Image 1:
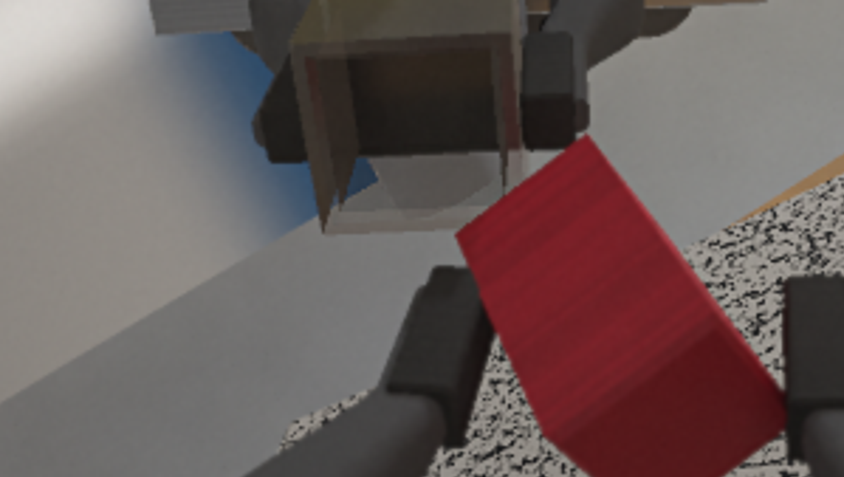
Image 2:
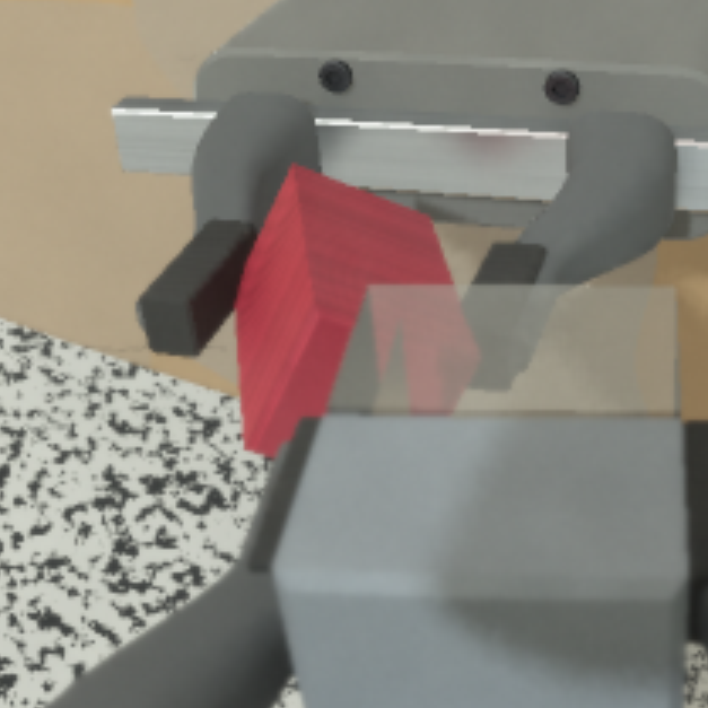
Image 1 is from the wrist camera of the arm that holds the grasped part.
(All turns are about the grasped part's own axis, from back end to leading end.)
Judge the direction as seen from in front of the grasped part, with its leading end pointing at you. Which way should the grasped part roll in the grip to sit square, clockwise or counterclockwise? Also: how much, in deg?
30° counterclockwise
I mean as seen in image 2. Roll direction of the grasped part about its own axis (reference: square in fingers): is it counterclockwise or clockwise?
Clockwise
